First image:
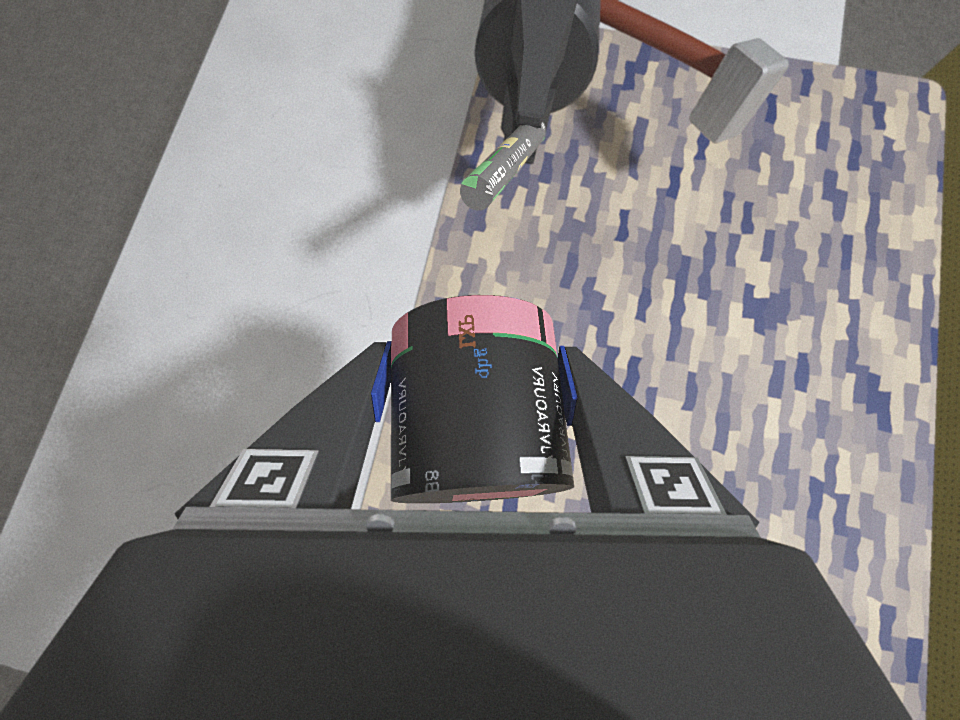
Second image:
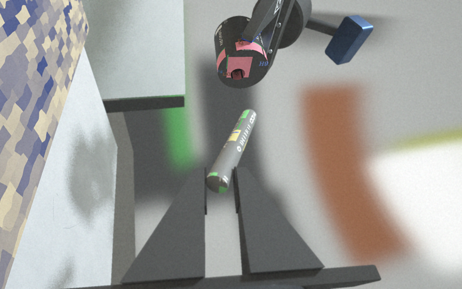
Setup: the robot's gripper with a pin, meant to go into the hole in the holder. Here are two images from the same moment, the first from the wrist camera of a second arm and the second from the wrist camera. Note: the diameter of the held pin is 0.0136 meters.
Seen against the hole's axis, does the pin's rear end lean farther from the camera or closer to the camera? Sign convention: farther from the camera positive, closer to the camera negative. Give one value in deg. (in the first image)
29
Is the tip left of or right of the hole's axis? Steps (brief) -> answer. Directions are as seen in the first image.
Tip at (476, 193), hole at (459, 339)
Gap along the axis ≈ 60.7 mm
Pushed straight in, it lands at (487, 336)
Its miss has a component of 28.0 px right
Scale that way ≈ 2.92 px/mm
Offset = 28.0 / 2.92 = 9.6 mm
So: Right
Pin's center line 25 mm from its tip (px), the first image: (495, 172)
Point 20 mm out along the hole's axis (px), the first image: (456, 288)
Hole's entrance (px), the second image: (237, 74)
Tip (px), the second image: (249, 116)
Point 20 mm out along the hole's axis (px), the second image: (240, 88)
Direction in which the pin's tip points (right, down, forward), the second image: [0.28, -0.54, 0.79]
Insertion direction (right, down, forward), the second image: [-0.11, -0.88, 0.46]
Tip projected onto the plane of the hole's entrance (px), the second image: (240, 67)
